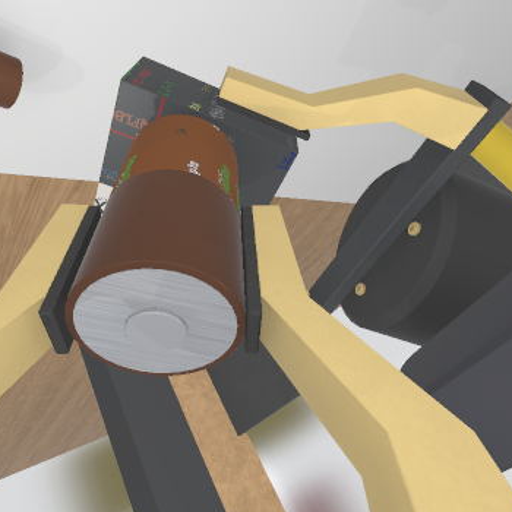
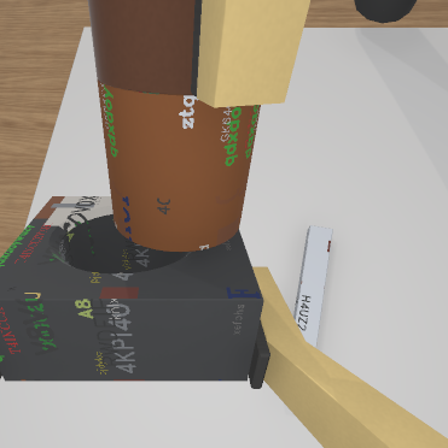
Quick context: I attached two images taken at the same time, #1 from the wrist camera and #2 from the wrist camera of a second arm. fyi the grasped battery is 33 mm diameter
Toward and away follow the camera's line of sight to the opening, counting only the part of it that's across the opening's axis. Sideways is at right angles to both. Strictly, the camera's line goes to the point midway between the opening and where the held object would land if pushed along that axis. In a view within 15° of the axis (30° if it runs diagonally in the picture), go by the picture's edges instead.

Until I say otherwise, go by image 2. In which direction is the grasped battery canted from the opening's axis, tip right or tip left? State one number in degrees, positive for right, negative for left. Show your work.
Tip at (177, 217)
30 mm back along its center line: (180, 84)
If it were straight, that would be at (177, 83)
The difference has a component of 2.3 px right
At about 4.84 px/mm, that's 2.3 / 4.84 = 0.5 mm
Its tail end leans asin(0.5 / 30) = 1° that way, so its tip points left
=> -1

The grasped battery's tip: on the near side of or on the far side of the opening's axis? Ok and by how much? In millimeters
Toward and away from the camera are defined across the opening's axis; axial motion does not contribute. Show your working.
Image 2: tip at (177, 217), opening at (126, 232)
Image 1: tip at (183, 166), opening at (180, 196)
Let g be the gap along the axis, d the offset away from image 2's camera, and s the offset to the right in image 2
s ≈ 13.5 mm
In image 2 it looks 2.9 mm out along the axis: 0.9 g + 0.44 d - 0.04 s = 2.9
In image 1 it looks -1.8 mm across the axis (right is positive): -1.0 d - 0.04 s = -1.8
Solving: g = 3.2 mm, d = 1.3 mm
=> 1.3 mm to the far side

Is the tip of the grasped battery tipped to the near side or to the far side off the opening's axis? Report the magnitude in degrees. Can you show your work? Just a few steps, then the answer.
Tip at (177, 217)
30 mm back along its center line: (180, 84)
If it were straight, that would be at (177, 83)
The difference has a component of 1.5 px to the near side
At about 0.6 px/mm, that's 1.5 / 0.6 = 2.5 mm
Its tail end leans asin(2.5 / 30) = 5° that way, so its tip points to the far side
=> 5 degrees to the far side

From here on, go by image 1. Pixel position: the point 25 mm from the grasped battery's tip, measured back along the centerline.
(175, 213)

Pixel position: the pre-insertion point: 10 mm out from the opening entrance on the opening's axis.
(174, 214)

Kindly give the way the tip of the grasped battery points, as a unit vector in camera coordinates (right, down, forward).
[-0.02, -0.62, 0.78]

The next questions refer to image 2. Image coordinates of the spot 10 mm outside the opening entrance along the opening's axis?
(123, 195)

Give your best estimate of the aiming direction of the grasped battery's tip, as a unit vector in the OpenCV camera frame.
[-0.02, 0.75, 0.66]

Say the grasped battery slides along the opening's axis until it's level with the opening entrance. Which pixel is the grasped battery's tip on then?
(177, 228)

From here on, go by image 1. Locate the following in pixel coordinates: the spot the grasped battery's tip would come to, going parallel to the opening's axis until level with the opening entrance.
(185, 161)

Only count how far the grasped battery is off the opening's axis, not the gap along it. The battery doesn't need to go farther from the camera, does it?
Yes, it does.
